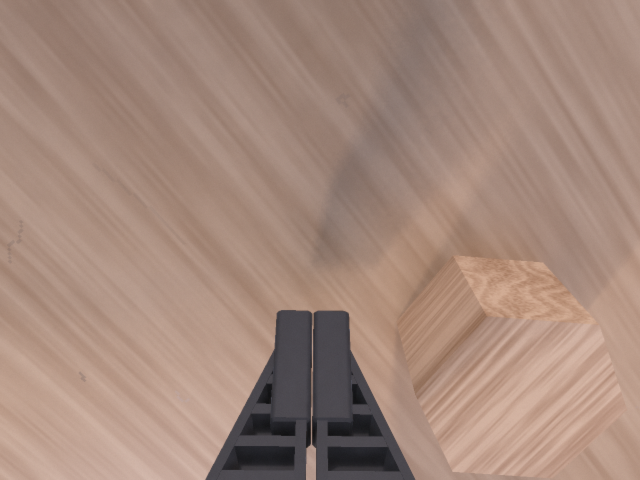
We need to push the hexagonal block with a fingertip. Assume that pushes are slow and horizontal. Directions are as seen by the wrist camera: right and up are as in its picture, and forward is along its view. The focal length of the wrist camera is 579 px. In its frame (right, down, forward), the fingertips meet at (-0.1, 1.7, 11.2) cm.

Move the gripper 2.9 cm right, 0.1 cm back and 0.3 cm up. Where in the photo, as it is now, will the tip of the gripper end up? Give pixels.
(465, 311)

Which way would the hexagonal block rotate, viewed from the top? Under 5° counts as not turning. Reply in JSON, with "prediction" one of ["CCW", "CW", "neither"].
{"prediction": "CW"}
